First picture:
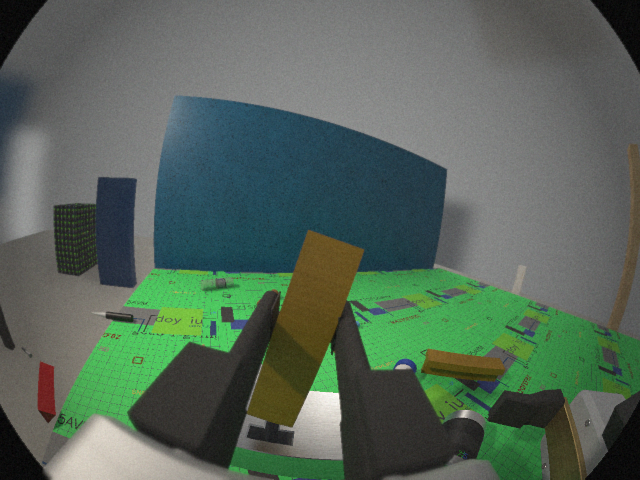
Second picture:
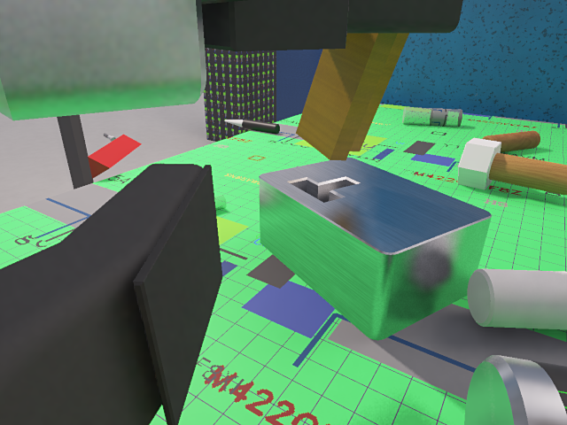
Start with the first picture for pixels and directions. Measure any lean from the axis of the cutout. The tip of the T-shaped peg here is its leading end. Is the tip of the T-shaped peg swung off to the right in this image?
No.
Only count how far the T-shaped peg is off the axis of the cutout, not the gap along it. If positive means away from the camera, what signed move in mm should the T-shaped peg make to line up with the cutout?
-1.6 mm
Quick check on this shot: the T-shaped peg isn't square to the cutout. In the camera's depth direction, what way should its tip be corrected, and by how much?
Away from the camera, 9°
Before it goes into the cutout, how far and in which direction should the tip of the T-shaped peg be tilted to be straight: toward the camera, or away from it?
9° away from the camera
